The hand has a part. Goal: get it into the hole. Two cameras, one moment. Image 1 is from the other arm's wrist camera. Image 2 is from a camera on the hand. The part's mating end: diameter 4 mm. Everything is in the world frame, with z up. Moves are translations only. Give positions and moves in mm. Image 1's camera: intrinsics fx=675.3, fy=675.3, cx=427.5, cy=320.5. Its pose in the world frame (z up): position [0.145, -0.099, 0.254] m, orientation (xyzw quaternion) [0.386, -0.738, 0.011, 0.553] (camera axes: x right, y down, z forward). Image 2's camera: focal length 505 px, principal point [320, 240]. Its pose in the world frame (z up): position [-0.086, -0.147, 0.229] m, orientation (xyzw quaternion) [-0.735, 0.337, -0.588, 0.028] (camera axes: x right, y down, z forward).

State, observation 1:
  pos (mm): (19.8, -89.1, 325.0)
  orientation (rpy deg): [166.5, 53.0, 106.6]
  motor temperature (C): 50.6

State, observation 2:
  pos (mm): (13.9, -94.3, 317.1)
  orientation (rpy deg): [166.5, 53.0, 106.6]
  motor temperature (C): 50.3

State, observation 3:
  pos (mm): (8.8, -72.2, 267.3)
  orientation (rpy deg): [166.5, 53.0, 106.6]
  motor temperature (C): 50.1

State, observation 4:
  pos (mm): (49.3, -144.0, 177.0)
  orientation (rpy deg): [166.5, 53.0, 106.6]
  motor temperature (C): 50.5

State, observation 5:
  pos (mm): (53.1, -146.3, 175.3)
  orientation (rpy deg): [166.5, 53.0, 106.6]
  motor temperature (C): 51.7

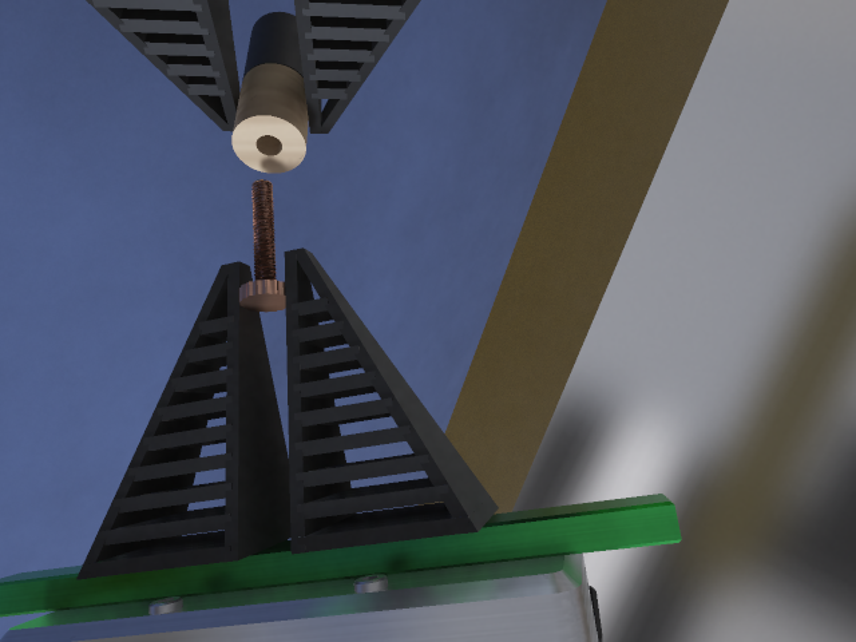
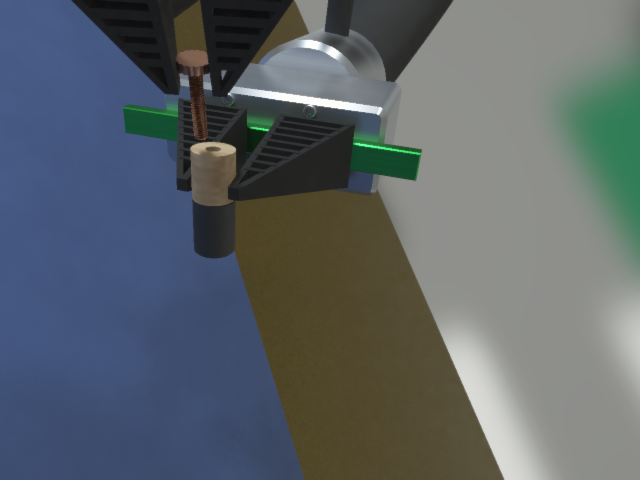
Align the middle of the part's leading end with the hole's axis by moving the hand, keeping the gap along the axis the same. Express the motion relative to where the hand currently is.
(4.9, -1.4, 1.8)
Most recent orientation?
[166.5, 53.0, 106.6]
